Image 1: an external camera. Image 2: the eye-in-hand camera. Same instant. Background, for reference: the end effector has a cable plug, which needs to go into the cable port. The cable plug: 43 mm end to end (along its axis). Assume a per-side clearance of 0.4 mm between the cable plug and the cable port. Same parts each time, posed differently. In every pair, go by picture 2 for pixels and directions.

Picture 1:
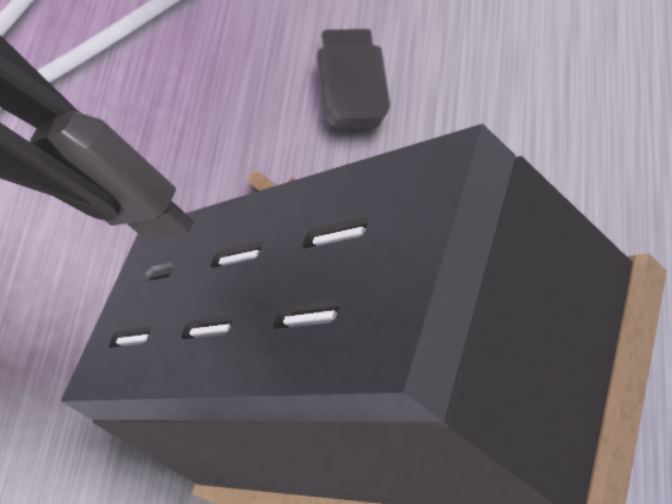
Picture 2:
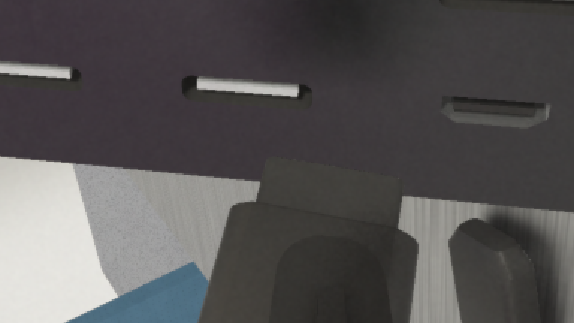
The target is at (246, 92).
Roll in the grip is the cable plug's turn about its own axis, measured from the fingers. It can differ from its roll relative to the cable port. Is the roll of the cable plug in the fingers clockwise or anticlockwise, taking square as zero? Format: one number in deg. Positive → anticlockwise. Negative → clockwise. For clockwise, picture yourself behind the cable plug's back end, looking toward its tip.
0
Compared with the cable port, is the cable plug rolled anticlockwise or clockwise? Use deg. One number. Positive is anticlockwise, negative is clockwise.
-1
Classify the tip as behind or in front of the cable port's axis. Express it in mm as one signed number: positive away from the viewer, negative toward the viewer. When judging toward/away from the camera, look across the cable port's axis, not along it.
1
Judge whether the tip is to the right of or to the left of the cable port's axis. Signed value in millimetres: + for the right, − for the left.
14
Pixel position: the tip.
(333, 175)

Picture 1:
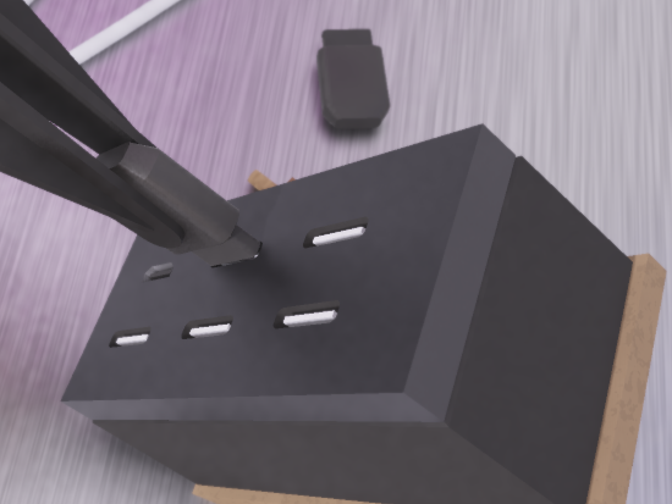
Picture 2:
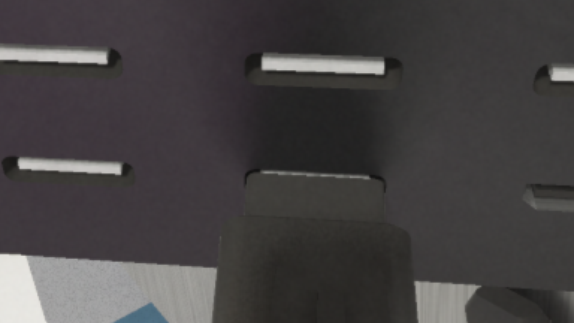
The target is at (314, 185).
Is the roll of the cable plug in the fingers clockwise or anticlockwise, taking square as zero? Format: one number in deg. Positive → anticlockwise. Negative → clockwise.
0
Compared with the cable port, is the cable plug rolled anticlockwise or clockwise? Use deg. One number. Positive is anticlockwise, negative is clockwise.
0
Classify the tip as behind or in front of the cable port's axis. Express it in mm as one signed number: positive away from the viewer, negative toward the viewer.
0
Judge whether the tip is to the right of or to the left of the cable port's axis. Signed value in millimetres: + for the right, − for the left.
0
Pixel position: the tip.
(314, 185)

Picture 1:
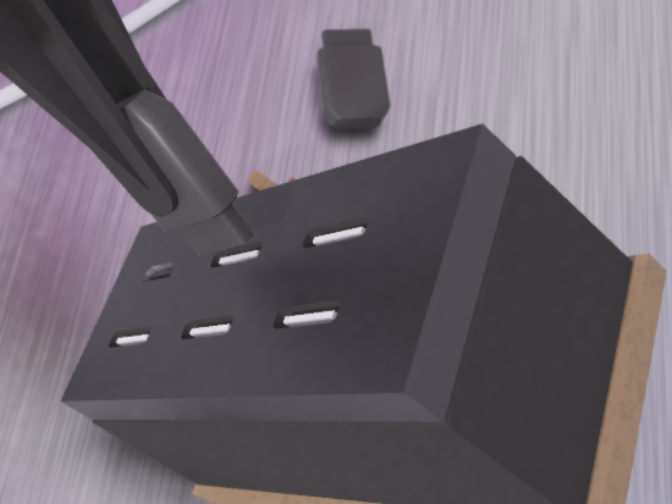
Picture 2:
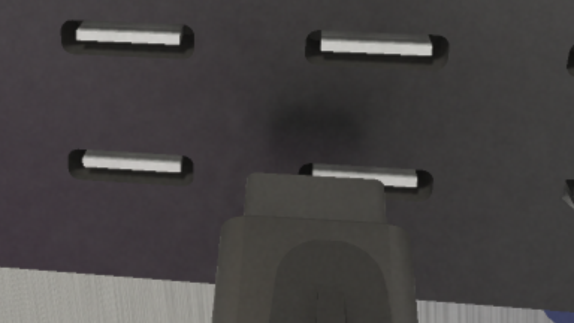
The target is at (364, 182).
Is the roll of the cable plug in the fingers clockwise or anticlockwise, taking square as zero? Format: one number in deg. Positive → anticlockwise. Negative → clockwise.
0
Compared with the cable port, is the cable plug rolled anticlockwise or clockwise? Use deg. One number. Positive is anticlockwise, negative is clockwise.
0
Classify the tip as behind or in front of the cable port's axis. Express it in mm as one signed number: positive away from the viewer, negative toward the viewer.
-4
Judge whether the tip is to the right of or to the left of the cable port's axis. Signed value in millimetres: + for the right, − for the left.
-7
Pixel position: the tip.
(314, 185)

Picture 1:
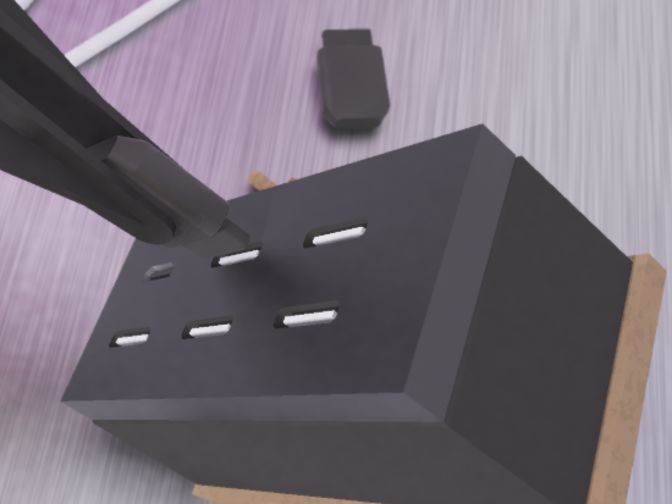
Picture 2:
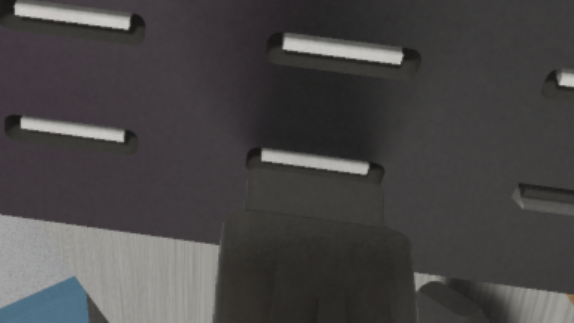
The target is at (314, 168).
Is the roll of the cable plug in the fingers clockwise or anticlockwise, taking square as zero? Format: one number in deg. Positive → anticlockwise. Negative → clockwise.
-7
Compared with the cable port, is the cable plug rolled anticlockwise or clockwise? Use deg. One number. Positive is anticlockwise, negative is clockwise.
0
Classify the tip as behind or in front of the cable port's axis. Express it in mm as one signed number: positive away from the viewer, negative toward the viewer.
0
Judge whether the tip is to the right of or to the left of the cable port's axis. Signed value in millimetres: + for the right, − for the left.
0
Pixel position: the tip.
(314, 186)

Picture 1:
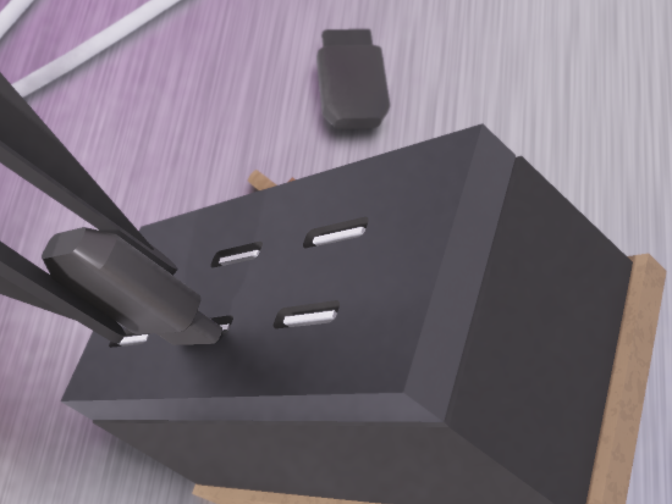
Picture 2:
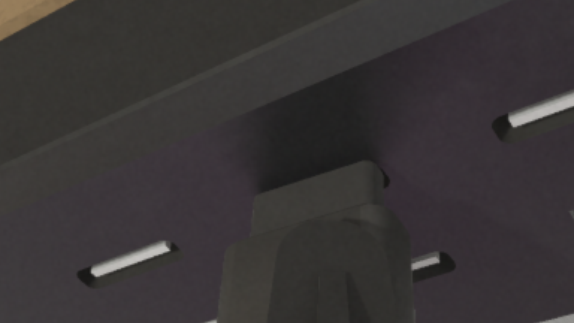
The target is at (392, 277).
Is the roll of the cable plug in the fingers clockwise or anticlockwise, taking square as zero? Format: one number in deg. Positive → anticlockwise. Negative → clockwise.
31
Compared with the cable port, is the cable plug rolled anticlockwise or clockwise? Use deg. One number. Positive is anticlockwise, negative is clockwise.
-2
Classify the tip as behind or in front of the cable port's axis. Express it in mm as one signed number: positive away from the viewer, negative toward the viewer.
-22
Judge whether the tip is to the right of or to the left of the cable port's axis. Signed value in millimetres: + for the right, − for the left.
-11
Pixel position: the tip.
(316, 187)
